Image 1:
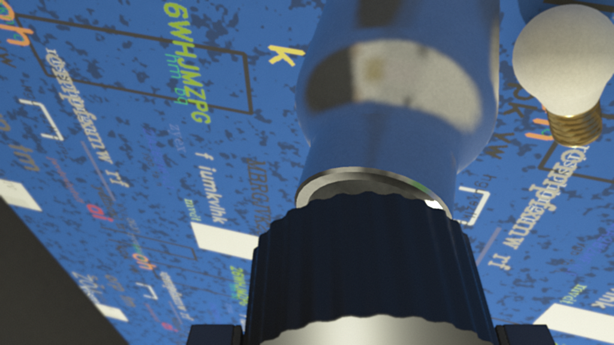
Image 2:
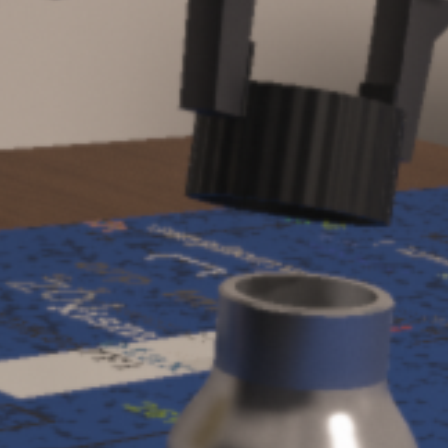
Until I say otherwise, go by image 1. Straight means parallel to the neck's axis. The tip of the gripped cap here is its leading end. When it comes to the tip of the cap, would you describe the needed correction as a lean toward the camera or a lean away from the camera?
Toward

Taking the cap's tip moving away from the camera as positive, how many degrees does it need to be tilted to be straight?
-8.5°

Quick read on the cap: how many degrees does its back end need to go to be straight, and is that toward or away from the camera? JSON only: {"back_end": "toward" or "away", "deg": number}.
{"back_end": "away", "deg": 8.5}

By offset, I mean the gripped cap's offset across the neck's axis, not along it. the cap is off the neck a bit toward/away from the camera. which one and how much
toward, 6.7 mm

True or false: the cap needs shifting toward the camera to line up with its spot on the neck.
False

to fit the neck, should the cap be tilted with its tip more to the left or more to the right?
right

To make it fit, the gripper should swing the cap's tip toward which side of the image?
Right
